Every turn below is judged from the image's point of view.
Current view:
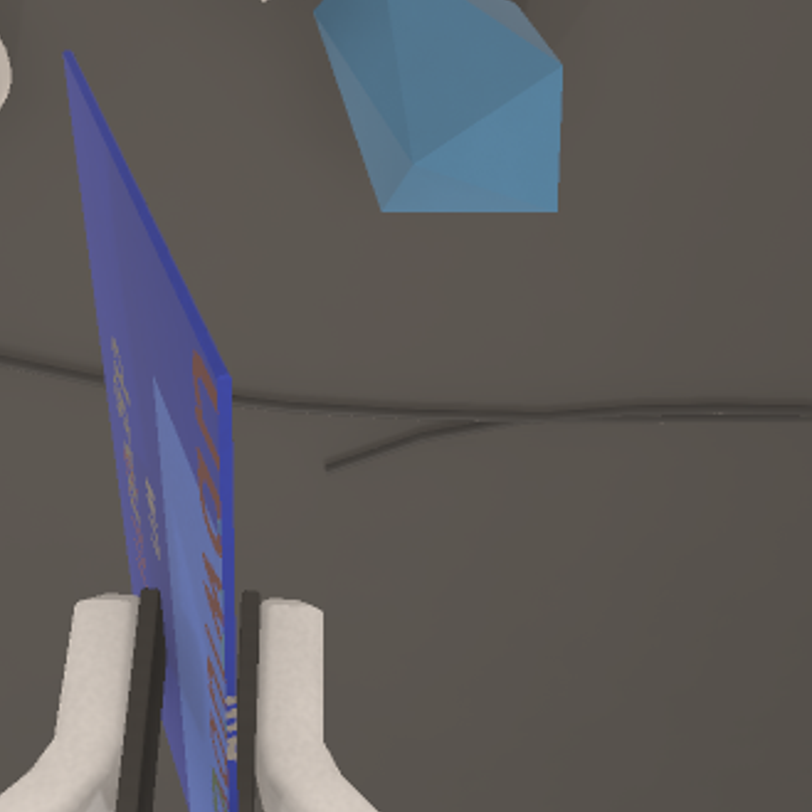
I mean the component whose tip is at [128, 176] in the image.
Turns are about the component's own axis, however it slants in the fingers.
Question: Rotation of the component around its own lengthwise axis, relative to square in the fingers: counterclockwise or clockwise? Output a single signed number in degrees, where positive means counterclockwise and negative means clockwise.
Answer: 19
